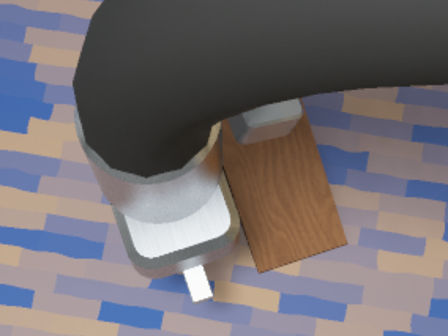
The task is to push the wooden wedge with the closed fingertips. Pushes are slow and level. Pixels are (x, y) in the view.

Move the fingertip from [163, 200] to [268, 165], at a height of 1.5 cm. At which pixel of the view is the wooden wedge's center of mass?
[272, 168]

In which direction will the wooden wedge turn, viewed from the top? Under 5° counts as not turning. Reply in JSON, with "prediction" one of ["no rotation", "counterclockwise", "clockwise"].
{"prediction": "no rotation"}
